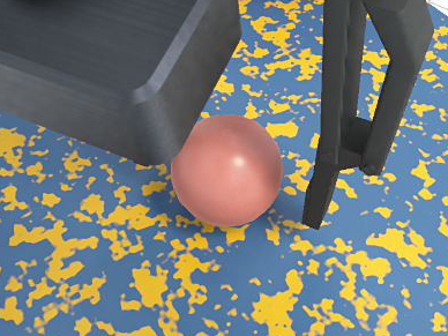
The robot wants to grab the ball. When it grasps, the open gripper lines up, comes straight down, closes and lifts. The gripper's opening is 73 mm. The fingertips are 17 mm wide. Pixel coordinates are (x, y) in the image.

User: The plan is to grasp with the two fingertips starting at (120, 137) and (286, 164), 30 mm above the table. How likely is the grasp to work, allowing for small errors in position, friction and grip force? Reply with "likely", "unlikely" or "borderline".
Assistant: borderline
